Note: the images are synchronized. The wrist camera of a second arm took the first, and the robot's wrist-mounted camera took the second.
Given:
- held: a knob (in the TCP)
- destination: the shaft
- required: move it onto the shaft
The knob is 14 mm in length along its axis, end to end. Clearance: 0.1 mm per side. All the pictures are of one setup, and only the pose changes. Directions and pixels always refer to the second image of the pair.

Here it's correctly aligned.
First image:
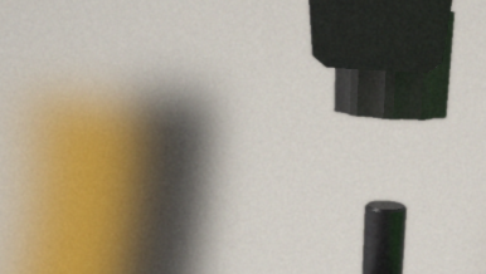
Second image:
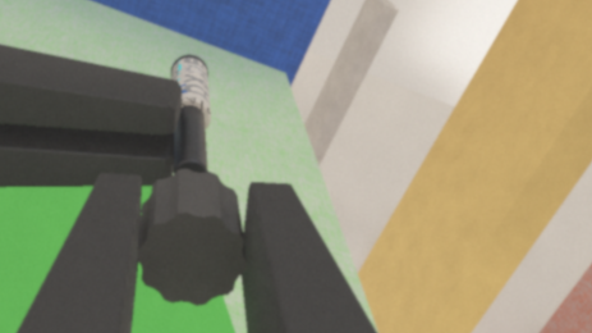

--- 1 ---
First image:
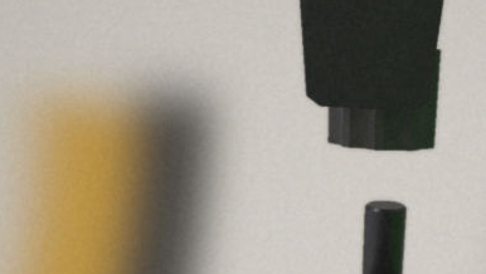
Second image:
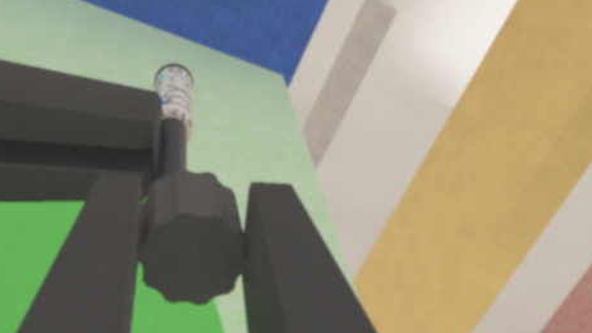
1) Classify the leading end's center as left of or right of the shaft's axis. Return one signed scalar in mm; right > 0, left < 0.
3.6
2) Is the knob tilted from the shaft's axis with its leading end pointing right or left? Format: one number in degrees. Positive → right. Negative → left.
-2
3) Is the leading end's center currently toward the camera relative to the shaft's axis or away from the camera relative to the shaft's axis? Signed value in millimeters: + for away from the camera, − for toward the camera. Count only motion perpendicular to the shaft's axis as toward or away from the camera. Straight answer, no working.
-0.8
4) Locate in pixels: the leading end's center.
x=189, y=213
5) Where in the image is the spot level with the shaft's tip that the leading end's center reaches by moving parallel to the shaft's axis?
x=189, y=188

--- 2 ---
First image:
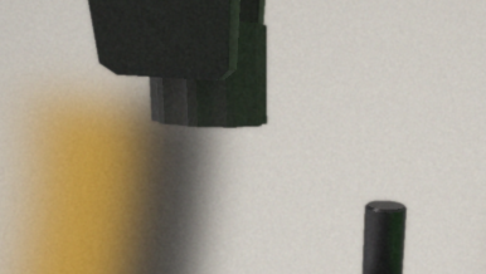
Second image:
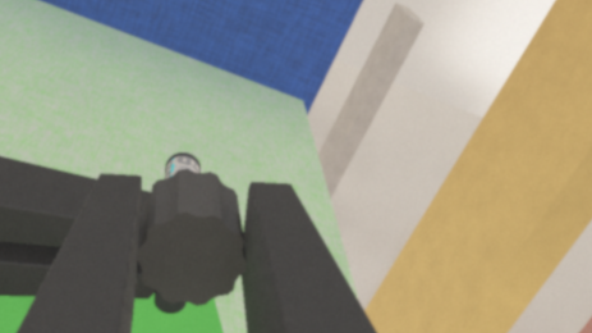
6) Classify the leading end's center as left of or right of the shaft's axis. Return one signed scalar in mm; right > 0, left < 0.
2.4
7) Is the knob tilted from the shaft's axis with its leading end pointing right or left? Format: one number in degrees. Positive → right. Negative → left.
-2
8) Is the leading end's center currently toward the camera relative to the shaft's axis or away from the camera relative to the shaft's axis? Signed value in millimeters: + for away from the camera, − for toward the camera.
-26.2
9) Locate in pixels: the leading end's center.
x=191, y=213
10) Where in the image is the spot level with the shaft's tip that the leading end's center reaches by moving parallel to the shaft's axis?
x=193, y=183
